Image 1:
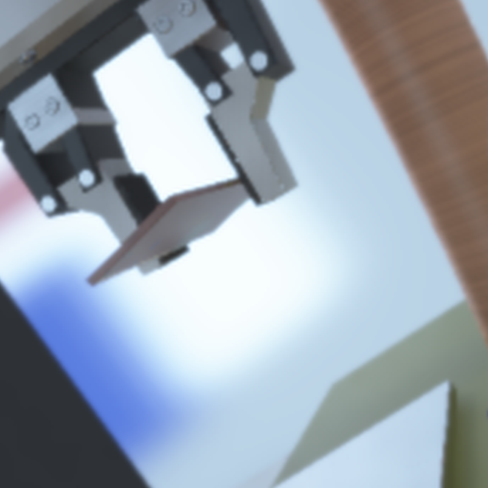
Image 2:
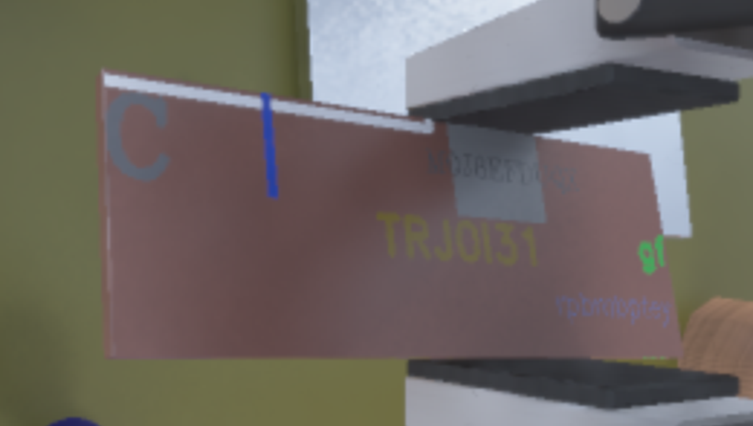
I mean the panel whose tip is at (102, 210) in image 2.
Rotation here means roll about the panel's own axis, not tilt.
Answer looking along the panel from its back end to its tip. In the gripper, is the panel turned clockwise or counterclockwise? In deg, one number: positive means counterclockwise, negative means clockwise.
-11
